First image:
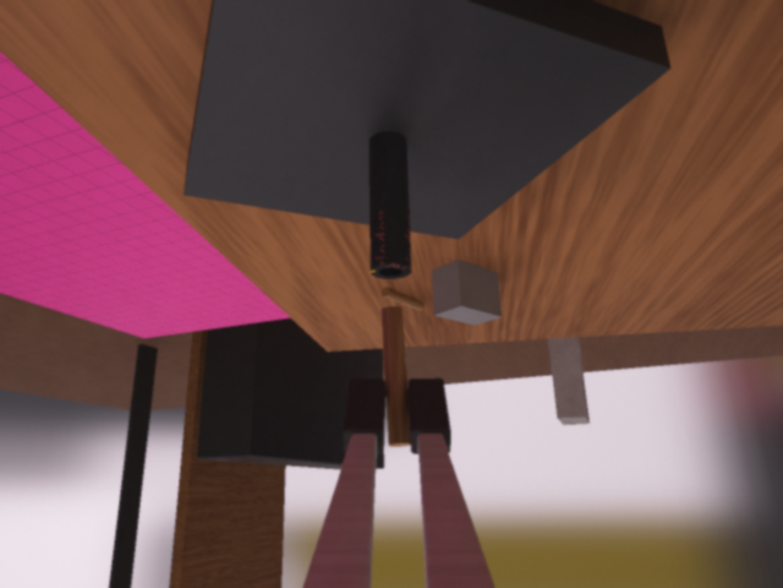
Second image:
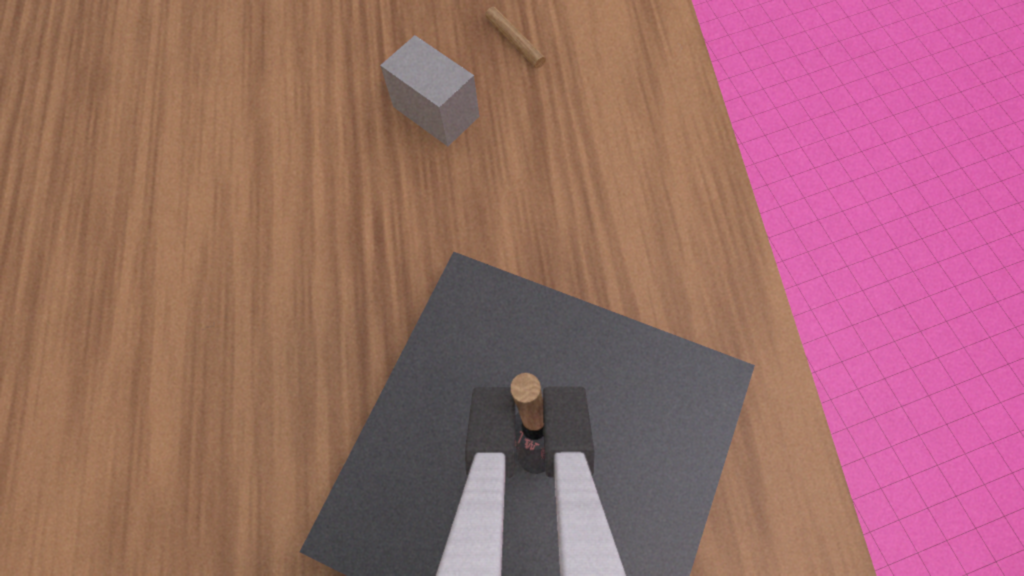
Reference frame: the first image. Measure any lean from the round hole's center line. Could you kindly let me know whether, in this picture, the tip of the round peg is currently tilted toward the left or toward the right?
The tip is tilted toward the left.
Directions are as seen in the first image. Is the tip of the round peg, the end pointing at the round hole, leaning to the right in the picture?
No
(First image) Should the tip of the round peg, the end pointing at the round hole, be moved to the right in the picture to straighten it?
Yes
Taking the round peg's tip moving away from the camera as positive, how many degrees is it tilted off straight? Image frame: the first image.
3°
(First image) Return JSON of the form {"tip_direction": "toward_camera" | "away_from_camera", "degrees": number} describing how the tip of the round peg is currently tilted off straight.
{"tip_direction": "away_from_camera", "degrees": 3}
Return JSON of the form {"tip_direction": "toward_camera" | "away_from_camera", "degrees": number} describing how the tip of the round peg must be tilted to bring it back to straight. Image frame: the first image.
{"tip_direction": "toward_camera", "degrees": 3}
